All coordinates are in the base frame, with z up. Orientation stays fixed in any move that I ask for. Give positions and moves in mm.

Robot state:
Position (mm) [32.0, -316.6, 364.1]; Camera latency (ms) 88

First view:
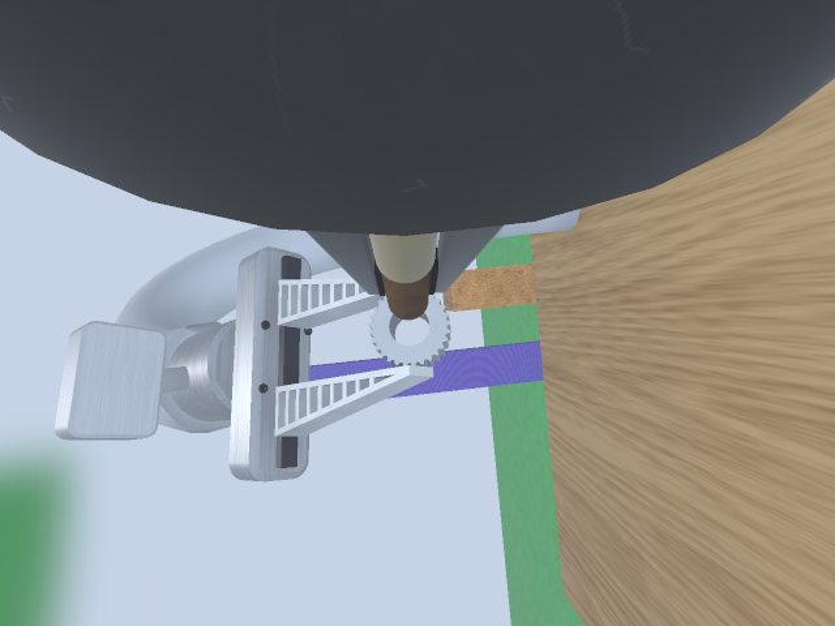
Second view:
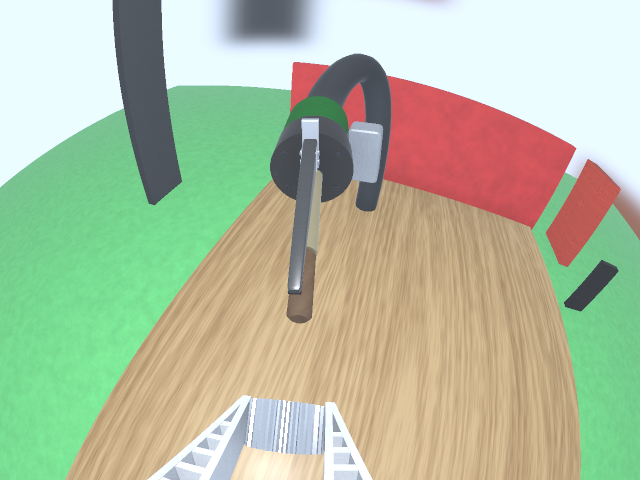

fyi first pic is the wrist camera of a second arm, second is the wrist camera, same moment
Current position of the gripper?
[32.0, -316.6, 364.1]

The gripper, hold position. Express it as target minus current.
[0.0, 0.0, 0.0]
